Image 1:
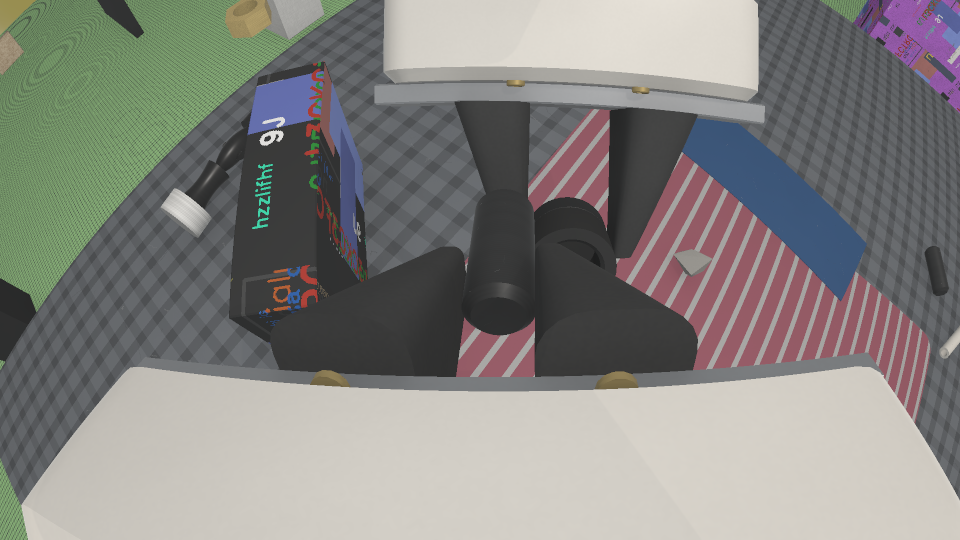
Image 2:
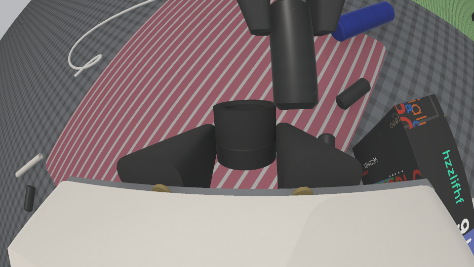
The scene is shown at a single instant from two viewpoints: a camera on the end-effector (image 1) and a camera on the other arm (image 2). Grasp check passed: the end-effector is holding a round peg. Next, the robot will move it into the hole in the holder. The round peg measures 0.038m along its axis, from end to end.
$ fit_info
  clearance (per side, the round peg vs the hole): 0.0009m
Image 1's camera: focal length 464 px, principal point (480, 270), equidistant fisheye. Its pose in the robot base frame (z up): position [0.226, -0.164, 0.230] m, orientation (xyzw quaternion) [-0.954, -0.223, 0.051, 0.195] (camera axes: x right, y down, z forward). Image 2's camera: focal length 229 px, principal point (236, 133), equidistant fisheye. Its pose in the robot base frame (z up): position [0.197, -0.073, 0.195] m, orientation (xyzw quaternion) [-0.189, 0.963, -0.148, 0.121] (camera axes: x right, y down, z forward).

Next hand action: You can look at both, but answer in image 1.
Tilt the round peg's rear end 12 degrees toward the viewer, pivoting on its leading end. Move the round peg 17.6 mm to the right and 19.7 mm away from the viewer. Then push it straight in.
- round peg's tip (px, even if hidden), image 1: (504, 209)
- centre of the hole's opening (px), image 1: (571, 270)
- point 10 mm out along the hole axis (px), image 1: (574, 288)
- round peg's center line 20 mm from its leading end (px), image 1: (502, 258)
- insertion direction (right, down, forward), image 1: [0.10, -0.50, 0.86]
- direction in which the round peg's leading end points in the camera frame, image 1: [0.07, -0.66, 0.74]
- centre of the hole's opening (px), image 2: (244, 104)
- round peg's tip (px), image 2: (296, 109)
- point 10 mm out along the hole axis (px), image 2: (243, 80)
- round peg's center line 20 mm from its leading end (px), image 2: (292, 51)
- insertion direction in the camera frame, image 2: [0.05, 0.95, 0.29]
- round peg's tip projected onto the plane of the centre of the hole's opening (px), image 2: (296, 113)
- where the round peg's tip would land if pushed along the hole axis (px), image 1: (504, 207)
